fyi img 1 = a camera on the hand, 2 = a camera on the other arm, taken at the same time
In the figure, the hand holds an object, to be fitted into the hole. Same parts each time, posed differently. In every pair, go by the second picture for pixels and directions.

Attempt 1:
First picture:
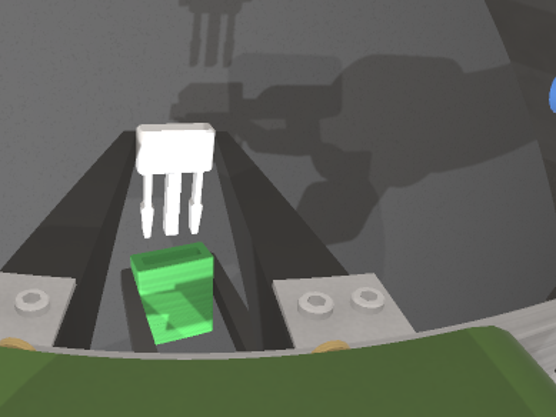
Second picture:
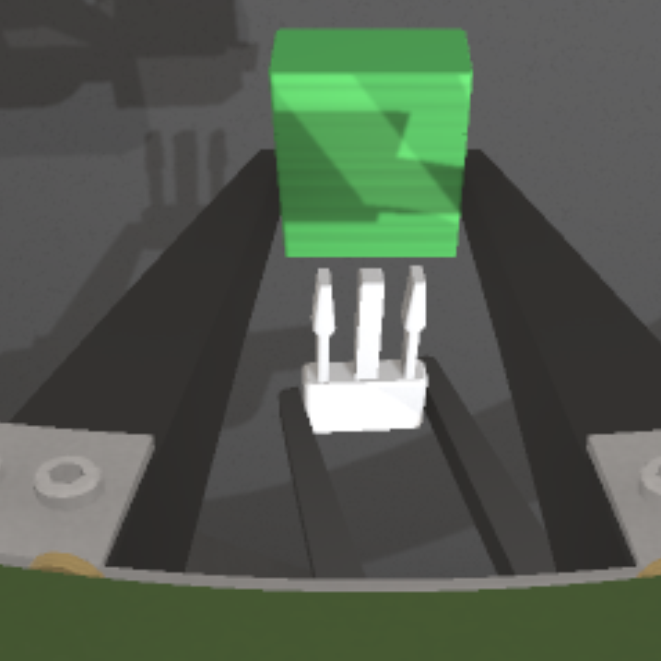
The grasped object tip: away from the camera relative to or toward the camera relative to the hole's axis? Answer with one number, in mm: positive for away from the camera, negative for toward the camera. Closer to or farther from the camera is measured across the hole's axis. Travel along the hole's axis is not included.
-0.3
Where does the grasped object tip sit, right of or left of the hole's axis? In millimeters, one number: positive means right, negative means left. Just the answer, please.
0.2
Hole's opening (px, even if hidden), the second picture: x=370, y=233
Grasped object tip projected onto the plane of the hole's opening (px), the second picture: x=371, y=234
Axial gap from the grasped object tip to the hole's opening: 12.3 mm

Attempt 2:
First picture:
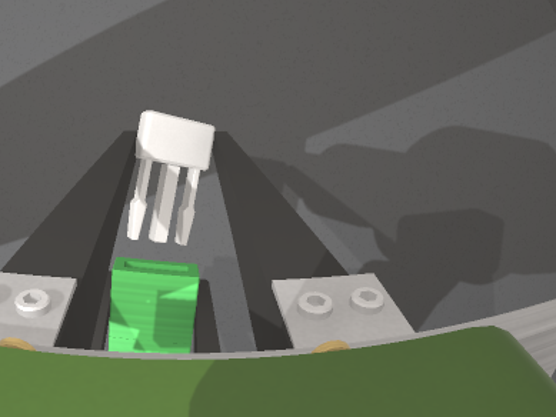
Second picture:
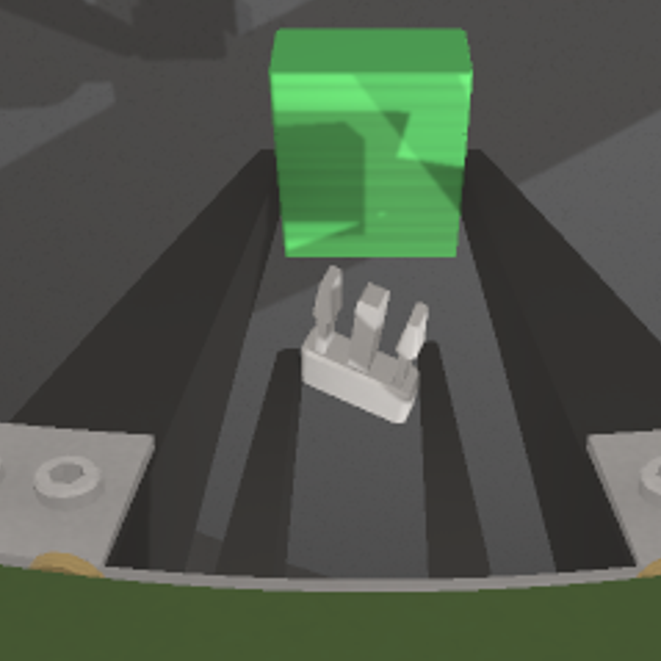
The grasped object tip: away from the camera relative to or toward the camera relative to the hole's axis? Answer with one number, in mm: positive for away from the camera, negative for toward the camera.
-5.4
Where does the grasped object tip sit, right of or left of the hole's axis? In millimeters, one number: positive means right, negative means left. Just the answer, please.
0.7
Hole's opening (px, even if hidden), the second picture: x=370, y=233
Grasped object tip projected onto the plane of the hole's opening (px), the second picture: x=374, y=252
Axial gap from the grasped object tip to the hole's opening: 12.9 mm

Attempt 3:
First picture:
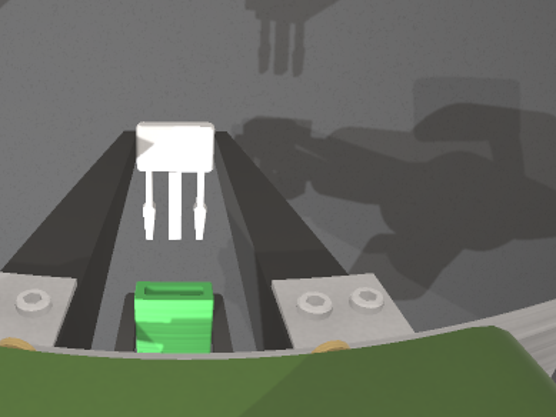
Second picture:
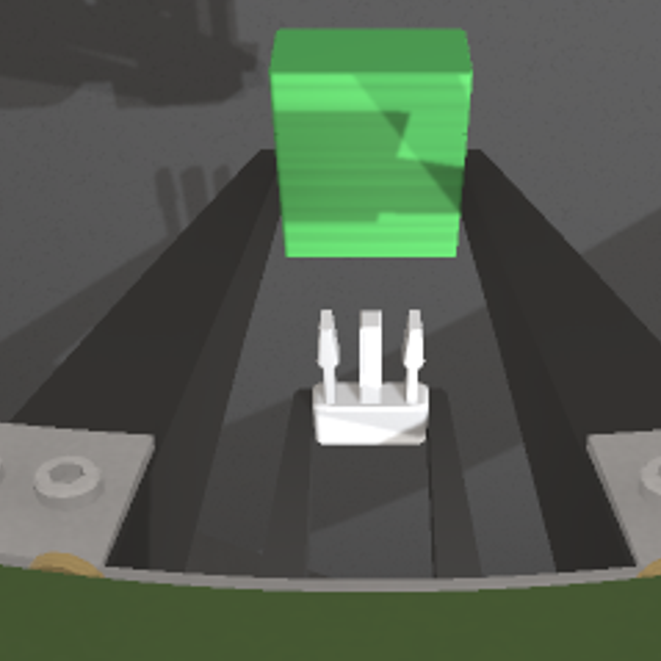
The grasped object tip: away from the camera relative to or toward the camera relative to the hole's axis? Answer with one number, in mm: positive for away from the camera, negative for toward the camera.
0.0
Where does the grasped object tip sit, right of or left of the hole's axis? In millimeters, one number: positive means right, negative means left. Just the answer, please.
0.0
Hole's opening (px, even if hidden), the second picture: x=370, y=233
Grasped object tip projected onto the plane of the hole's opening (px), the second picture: x=370, y=233
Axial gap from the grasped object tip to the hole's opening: 27.1 mm

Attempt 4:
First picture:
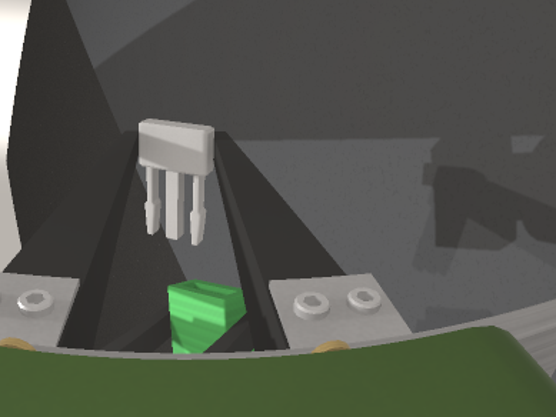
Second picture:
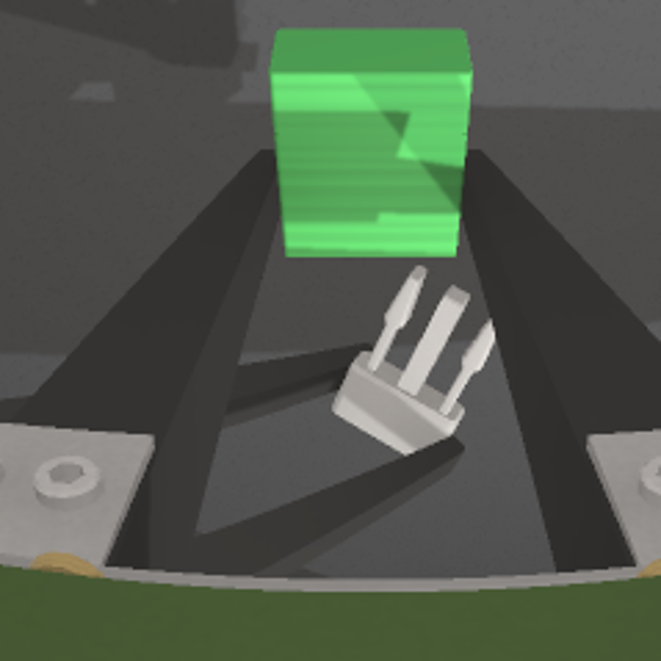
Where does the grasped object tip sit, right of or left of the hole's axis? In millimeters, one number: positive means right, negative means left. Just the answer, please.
18.8
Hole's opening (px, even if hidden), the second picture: x=370, y=233
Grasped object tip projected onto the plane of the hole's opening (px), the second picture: x=464, y=233
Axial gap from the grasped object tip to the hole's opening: 18.8 mm

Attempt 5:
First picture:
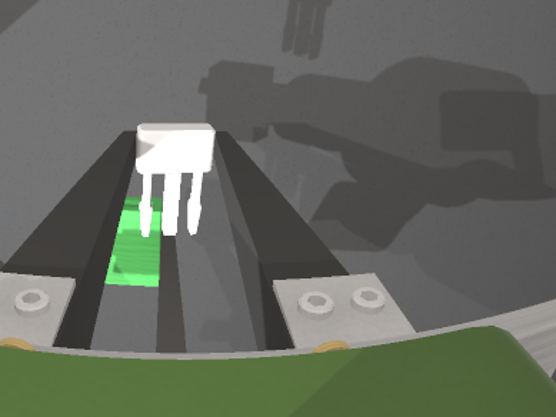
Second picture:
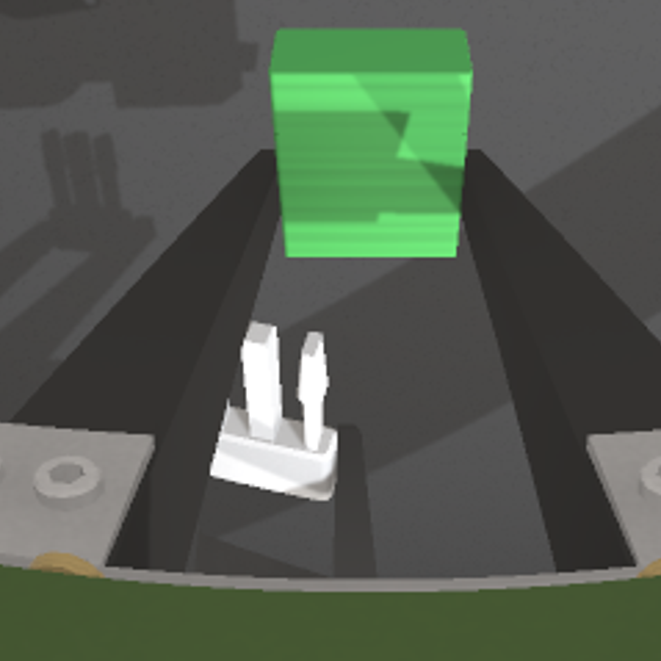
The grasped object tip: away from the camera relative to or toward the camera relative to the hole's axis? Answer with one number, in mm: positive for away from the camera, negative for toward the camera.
-23.6
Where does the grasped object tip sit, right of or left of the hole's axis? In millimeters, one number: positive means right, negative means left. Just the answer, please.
-22.4
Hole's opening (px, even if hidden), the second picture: x=370, y=233
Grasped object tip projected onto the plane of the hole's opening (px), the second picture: x=258, y=331
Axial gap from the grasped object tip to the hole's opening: 0.6 mm
